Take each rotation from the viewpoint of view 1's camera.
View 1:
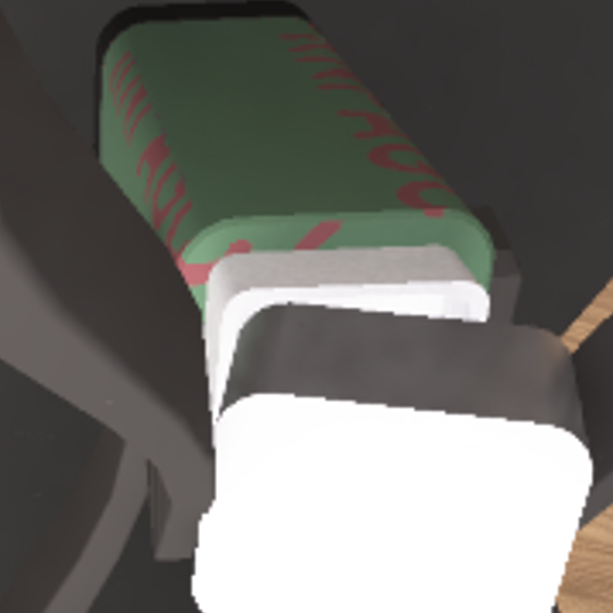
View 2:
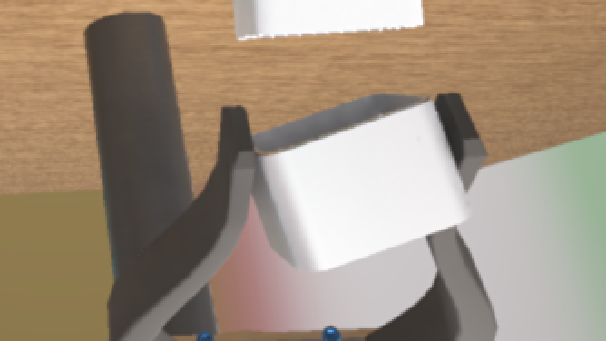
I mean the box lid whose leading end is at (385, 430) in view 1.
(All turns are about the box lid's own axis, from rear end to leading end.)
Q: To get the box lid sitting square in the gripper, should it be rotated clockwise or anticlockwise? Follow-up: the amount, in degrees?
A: anticlockwise, 5°
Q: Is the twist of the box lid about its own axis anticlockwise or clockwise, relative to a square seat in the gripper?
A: clockwise
